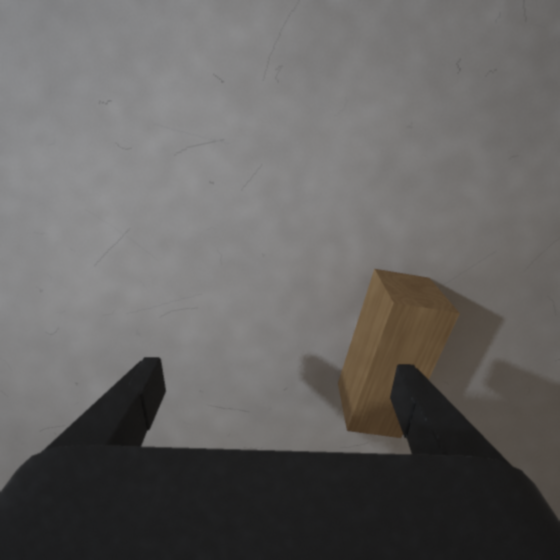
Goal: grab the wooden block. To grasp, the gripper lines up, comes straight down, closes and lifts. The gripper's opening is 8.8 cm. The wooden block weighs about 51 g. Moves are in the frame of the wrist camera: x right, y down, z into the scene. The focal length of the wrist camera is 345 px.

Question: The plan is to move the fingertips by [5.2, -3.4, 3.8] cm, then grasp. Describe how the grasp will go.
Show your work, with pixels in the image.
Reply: Open fingertips: [295, 284] and [473, 288]
Their height above the table: 1.2 cm
Way in: clear.
The fingers overlap it by 2.4 cm from their tips.
Width at the pads: 2.9 cm
Once gripped, the pads press on it head-on.
Weight: about 51 g
Center of mass: [387, 354], 3.7 cm horizontally from the middle of where it's gripped
The pads can hold that.
Answer: It's held firmly, and lifts cleanly.
